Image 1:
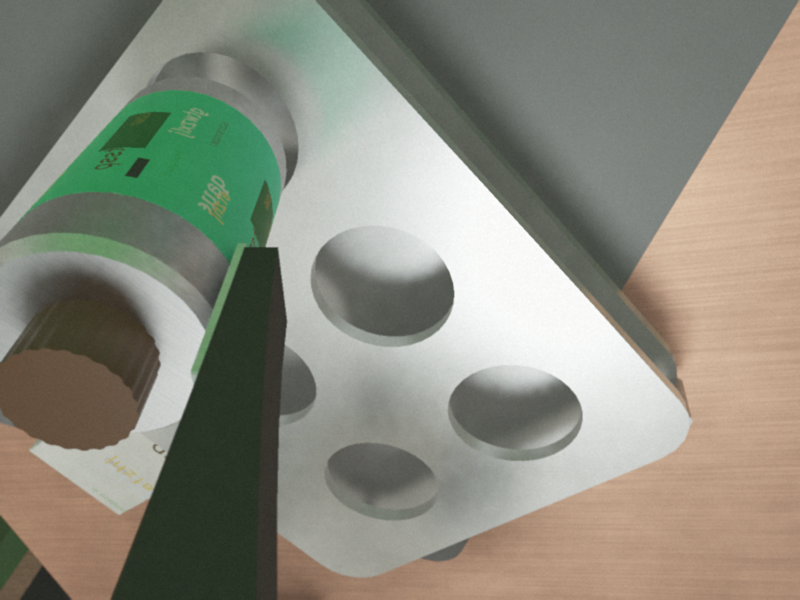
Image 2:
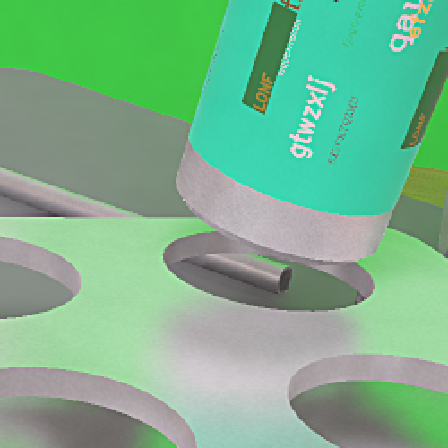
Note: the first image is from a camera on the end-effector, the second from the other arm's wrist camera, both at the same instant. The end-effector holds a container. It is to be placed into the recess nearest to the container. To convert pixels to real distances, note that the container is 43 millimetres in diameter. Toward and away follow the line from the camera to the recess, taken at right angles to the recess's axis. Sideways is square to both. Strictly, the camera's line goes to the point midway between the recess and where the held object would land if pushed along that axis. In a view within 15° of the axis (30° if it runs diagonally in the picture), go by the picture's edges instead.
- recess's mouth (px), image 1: x=219, y=136
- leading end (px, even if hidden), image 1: x=203, y=157
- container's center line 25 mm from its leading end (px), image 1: x=177, y=203
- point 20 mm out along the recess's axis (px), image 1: x=188, y=167
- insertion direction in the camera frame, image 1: [0.17, -0.58, 0.80]
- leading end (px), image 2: x=275, y=218
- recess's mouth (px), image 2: x=268, y=268
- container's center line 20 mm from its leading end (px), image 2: x=307, y=124
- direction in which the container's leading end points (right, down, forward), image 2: [-0.27, 0.81, 0.52]
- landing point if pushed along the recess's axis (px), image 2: x=266, y=270
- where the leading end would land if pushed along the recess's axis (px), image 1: x=220, y=140
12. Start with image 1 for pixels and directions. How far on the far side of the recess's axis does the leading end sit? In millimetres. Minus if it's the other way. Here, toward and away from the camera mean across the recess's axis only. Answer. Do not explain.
0.9
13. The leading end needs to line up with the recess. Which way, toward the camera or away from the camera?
toward
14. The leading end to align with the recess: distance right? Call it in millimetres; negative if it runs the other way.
-1.0
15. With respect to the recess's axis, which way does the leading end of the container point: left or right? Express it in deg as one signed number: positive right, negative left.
-6.6
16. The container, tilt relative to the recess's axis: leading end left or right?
left
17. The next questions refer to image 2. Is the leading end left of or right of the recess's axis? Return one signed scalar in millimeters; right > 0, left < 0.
-0.4
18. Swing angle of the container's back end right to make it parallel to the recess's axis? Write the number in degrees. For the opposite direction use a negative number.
-9.2
